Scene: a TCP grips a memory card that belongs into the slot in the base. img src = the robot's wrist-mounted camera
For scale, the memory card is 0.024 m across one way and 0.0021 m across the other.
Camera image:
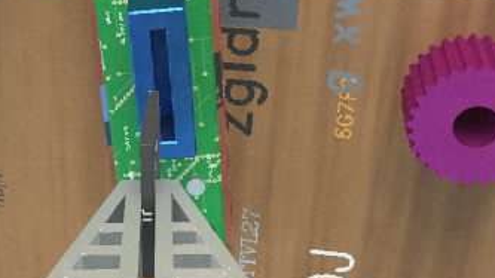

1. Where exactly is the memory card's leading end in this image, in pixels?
(154, 148)

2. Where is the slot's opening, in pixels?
(163, 88)

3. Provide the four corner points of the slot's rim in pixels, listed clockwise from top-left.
(149, 31), (165, 30), (175, 141), (160, 142)

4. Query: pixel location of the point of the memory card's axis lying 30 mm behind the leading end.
(148, 208)

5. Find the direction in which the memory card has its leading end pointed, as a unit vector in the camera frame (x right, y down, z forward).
[0.04, -0.31, 0.95]

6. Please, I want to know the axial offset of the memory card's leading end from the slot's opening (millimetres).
10.4 mm

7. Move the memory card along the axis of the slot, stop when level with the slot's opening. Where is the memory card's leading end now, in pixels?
(154, 125)

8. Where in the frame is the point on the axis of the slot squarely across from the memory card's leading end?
(163, 109)

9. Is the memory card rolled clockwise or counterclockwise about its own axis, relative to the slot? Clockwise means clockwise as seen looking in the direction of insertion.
clockwise

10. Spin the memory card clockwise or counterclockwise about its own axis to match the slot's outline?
counterclockwise

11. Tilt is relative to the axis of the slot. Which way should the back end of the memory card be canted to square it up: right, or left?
It should be canted right.

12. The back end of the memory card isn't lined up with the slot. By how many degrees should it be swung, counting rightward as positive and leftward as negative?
+2°

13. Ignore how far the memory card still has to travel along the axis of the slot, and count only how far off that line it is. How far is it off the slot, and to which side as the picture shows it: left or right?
1.7 mm to the left

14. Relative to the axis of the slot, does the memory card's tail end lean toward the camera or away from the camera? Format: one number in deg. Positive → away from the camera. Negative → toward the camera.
-8

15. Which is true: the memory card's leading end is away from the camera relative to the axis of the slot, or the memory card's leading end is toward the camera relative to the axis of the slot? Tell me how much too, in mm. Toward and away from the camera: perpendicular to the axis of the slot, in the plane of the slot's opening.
away, 8.5 mm

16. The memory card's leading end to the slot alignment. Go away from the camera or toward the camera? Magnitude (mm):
toward, 8.5 mm
